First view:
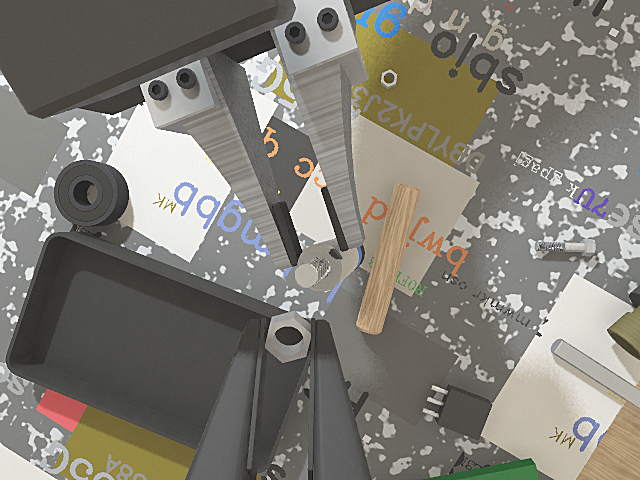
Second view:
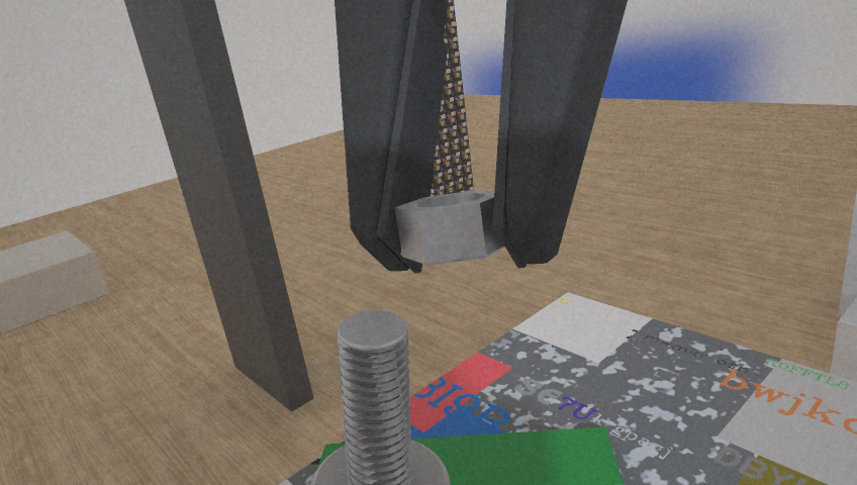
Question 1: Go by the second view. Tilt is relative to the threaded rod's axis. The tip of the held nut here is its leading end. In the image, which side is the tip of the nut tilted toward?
Right
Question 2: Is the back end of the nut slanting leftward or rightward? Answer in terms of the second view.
It slants leftward.
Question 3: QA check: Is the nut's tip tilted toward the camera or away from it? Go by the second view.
The tip is tilted 12° toward the camera.
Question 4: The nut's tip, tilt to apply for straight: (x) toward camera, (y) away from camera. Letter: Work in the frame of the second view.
y
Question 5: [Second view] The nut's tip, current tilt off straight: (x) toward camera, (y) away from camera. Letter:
x
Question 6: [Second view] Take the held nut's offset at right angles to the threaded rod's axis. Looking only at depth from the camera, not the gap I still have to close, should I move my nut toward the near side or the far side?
Toward the near side.
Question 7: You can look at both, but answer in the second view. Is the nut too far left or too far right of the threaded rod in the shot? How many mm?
Right, 8 mm
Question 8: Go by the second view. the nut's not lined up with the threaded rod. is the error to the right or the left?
to the right
